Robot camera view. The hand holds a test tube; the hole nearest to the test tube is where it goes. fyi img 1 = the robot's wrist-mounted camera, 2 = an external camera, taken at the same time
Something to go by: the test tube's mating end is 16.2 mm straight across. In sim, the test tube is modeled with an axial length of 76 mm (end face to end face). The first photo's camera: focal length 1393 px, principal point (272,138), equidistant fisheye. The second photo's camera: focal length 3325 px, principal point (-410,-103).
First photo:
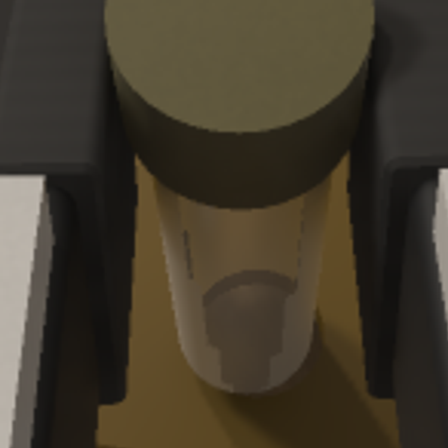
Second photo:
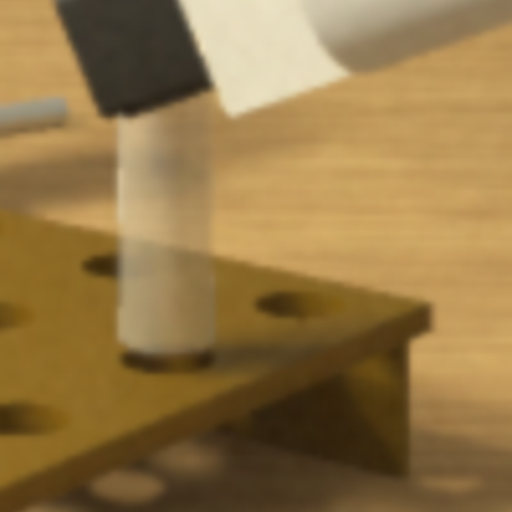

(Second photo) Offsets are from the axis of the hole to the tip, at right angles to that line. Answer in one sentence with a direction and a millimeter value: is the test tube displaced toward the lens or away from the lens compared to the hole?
It is displaced 2 mm toward the lens.
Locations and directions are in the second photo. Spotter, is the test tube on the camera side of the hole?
Yes
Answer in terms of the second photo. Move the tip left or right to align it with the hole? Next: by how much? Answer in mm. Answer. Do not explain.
0 mm
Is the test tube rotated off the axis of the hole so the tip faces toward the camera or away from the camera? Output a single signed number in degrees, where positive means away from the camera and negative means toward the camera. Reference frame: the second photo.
0
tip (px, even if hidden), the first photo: (245,331)
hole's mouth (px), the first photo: (257,332)
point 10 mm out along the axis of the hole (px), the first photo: (257,306)
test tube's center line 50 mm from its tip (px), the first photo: (242,162)
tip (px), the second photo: (167,344)
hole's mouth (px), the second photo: (166,359)
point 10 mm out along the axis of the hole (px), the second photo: (166,305)
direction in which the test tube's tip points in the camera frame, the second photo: [0.05, 0.98, 0.18]
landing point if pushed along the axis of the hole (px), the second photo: (168,362)
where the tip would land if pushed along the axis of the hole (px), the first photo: (245,339)
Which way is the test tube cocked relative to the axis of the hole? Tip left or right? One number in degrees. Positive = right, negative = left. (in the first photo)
0
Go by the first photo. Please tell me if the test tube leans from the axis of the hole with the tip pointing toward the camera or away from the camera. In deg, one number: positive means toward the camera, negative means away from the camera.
0
